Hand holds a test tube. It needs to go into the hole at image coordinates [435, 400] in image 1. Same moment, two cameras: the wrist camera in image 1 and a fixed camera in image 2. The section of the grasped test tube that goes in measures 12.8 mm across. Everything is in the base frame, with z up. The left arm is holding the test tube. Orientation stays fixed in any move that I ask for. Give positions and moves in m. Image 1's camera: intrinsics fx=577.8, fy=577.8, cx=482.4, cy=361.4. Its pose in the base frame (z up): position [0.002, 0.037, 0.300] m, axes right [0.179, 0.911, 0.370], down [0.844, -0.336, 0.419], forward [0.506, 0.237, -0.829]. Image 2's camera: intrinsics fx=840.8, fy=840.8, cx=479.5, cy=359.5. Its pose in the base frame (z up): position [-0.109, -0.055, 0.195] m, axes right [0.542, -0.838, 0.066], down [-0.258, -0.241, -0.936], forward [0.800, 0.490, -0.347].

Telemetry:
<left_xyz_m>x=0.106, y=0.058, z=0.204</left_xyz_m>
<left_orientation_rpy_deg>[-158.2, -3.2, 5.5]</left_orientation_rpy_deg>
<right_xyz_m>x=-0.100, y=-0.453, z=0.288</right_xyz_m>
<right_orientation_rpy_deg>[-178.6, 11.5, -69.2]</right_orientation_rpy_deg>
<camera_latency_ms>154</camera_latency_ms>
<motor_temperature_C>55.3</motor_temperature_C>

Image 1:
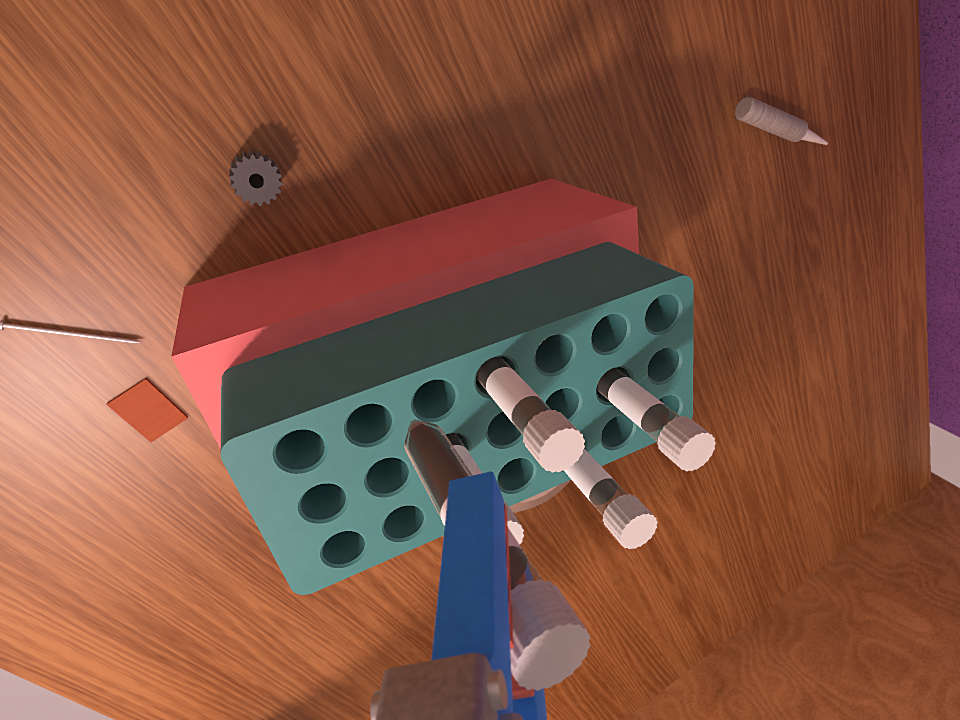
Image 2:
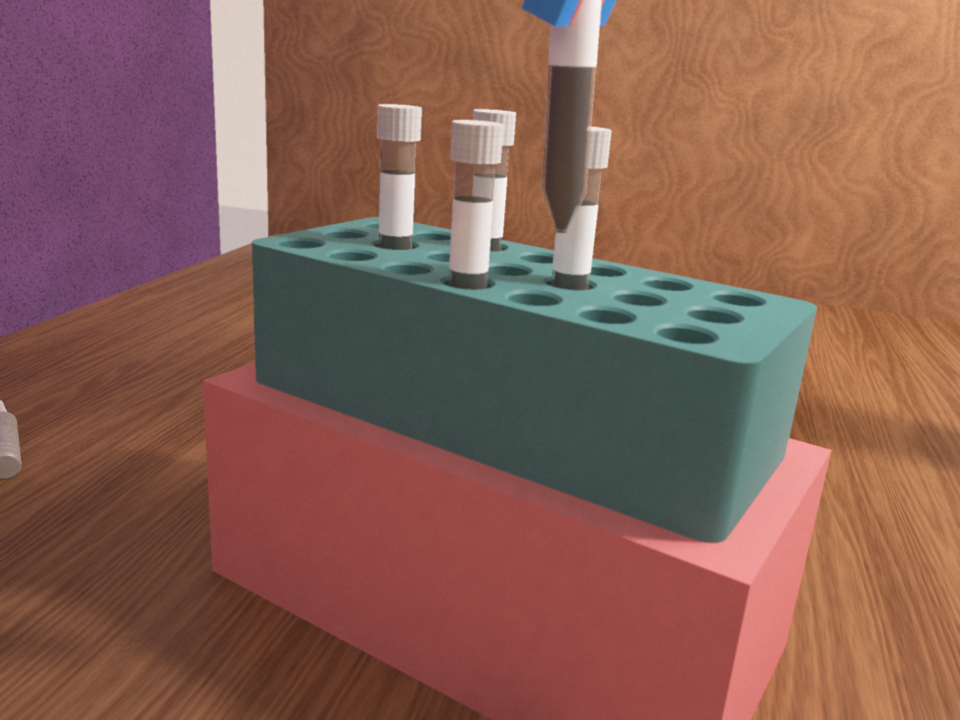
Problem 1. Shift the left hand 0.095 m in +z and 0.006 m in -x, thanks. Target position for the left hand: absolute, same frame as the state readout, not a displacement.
x=0.100, y=0.058, z=0.299
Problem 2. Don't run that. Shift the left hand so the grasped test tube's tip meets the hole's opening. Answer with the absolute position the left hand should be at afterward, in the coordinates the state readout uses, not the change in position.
x=0.117, y=0.071, z=0.179
